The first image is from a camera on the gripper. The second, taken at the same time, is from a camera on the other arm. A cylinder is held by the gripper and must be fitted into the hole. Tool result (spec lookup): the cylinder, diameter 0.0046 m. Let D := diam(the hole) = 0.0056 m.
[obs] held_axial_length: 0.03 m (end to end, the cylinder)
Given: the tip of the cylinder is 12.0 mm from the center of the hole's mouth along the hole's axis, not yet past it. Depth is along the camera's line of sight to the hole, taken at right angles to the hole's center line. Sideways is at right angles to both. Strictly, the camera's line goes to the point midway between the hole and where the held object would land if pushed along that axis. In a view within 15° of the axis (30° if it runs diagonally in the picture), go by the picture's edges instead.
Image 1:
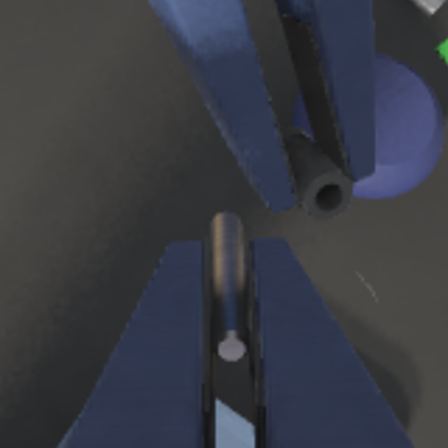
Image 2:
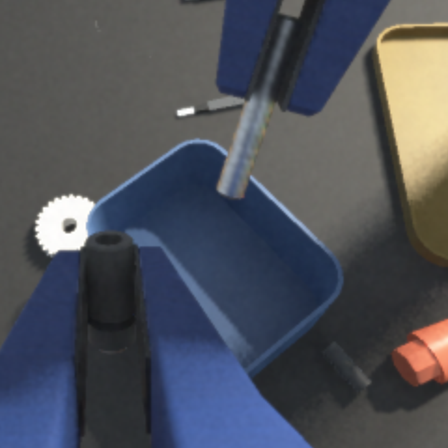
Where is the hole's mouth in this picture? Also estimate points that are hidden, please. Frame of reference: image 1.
(329, 197)
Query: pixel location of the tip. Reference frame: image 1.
(226, 222)
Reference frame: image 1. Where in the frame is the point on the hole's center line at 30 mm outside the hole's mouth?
(410, 292)
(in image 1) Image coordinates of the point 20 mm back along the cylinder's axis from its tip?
(229, 299)
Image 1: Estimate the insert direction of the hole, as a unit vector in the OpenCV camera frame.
[-0.28, -0.39, 0.88]
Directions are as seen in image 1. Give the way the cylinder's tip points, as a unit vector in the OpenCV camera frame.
[-0.01, -0.41, 0.91]
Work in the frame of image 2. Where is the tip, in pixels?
(228, 195)
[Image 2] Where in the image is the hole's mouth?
(108, 239)
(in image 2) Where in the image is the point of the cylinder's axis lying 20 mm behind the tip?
(267, 81)
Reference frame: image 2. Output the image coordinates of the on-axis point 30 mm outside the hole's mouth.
(103, 85)
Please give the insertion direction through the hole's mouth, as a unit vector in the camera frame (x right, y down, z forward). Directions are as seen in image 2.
[0.03, 0.96, 0.28]
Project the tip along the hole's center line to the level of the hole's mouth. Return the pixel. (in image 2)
(226, 260)
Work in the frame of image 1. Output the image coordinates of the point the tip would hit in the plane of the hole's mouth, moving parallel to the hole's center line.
(206, 187)
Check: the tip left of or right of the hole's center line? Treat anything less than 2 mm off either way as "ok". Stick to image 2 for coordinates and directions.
right
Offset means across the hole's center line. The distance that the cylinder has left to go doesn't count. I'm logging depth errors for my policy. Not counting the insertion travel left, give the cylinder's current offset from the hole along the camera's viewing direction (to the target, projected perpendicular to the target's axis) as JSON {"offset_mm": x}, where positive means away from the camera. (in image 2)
{"offset_mm": -8.9}
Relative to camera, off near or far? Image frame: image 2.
Near
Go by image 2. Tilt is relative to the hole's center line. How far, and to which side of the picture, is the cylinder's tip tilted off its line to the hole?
15° to the left
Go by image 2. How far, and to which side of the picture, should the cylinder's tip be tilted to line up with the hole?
15° to the right
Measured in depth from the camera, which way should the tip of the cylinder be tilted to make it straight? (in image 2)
Toward the camera
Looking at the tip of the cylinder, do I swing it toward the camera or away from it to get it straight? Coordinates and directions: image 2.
Toward
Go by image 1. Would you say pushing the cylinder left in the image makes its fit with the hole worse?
Yes
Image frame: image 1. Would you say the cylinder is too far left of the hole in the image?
Yes
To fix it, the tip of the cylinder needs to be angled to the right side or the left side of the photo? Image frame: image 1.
It needs to be angled to the left side.
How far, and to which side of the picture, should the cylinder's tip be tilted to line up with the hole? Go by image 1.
13° to the left
